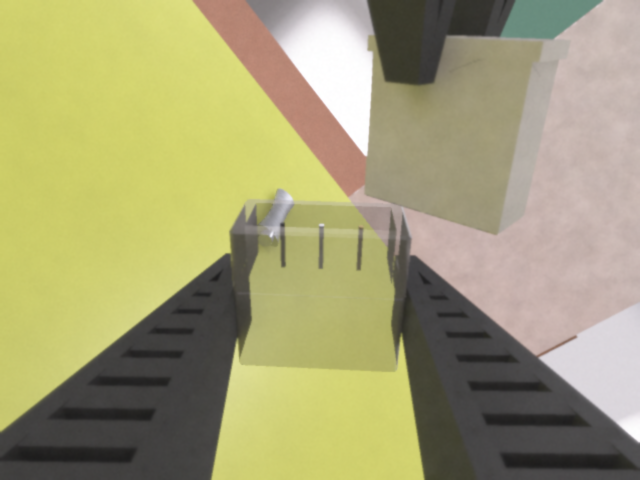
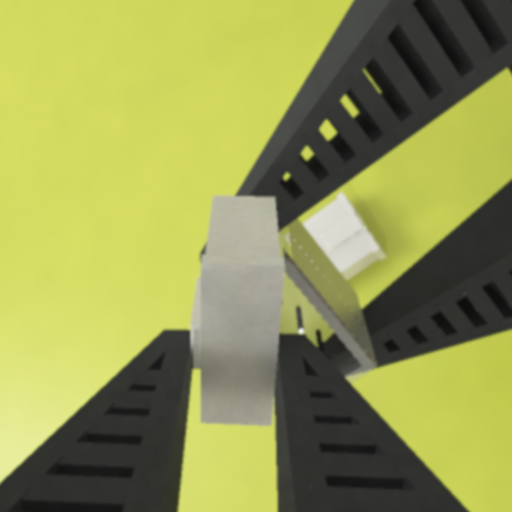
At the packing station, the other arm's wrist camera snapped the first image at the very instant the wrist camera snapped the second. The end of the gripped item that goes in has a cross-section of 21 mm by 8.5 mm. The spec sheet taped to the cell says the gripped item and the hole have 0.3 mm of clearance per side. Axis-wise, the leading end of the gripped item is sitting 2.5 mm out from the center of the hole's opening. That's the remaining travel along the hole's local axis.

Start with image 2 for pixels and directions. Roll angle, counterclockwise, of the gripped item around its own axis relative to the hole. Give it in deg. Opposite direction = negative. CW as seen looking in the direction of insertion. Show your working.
Across its leading end, its midline runs from (212, 262) to (270, 264)
Matched to the hole, that would run from (218, 279) to (264, 247)
So it's rolled about 40° clockwise
Final answer: -40

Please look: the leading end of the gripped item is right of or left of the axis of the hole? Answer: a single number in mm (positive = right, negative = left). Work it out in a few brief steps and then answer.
Leading end at (241, 263), hole at (301, 336)
Gap along the axis ≈ 2.5 mm
Pushed straight in, it lands at (241, 256)
Its miss has a component of 55.4 px left
Scale that way ≈ 6.49 px/mm
Offset = 55.4 / 6.49 = 8.5 mm
Final answer: -8.5

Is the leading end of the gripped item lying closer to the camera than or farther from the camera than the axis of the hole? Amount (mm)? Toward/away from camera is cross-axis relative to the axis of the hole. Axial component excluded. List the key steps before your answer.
Image 2: leading end at (241, 263), hole at (301, 336)
Image 1: leading end at (439, 206), hole at (321, 215)
Let g be the gap along the axis, d the offset away from image 2's camera, and s the offset to the right in image 2
s ≈ -8.5 mm
In image 2 it looks -11.5 mm out along the axis: 0.55 g + 0.83 d + 0.06 s = -11.5
In image 1 it looks 1.7 mm out along the axis: 0.92 g + 0.22 d - 0.31 s = 1.7
Solving: g = 2.6 mm, d = -14.9 mm
Final answer: closer, 14.9 mm

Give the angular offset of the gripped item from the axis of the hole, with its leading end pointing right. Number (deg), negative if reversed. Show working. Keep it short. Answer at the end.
Leading end at (241, 263)
20 mm back along its center line: (239, 339)
If it were straight, that would be at (239, 339)
The difference has a component of 0.0 px right
At about 8.35 px/mm, that's 0.0 / 8.35 = 0.0 mm
Its tail end leans asin(0.0 / 20) = 0° that way
Final answer: 0
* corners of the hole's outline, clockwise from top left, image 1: (256, 202), (391, 207), (396, 230), (244, 225)
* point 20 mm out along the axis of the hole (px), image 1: (324, 75)
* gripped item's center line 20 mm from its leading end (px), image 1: (459, 58)
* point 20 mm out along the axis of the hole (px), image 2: (312, 417)
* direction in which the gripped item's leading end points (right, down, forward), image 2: [0.04, -0.52, 0.85]
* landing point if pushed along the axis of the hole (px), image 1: (437, 222)
